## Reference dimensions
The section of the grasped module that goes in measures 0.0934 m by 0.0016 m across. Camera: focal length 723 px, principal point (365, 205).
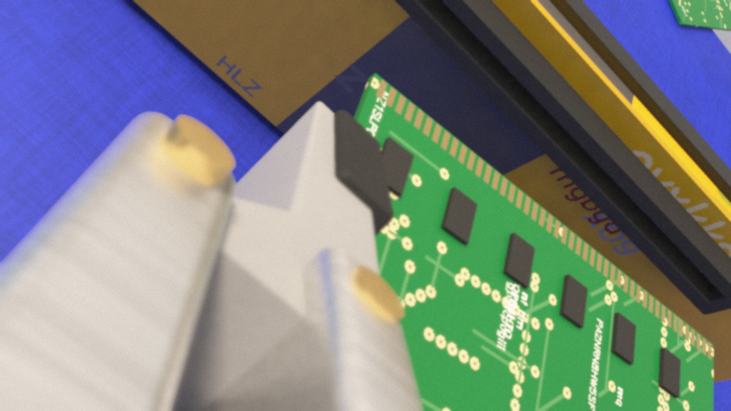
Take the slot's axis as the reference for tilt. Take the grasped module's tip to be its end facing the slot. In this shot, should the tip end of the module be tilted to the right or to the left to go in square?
It should be tilted to the right.
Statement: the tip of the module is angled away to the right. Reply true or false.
false
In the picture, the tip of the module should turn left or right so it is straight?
right
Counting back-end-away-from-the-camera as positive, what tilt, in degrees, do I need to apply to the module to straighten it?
-7 degrees
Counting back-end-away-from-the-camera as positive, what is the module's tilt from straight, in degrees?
7 degrees
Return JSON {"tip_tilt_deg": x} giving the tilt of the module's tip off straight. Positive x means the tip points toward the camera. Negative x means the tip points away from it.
{"tip_tilt_deg": 7}
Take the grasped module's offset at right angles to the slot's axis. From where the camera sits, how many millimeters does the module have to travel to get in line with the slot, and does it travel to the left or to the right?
0.6 mm, to the left
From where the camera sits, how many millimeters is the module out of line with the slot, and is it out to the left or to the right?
0.6 mm, to the right
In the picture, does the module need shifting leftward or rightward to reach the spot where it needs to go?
It needs shifting leftward.
